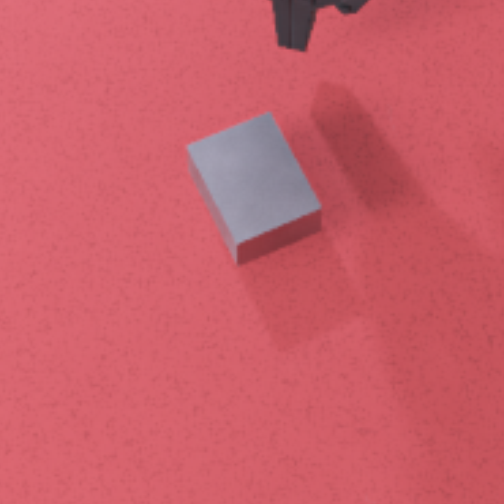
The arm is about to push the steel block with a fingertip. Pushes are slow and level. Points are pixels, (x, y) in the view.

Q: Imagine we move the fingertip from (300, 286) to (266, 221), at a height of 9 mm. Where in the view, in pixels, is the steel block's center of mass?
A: (253, 188)

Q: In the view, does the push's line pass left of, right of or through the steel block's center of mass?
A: Through it

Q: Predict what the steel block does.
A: It slides along with almost no turn.
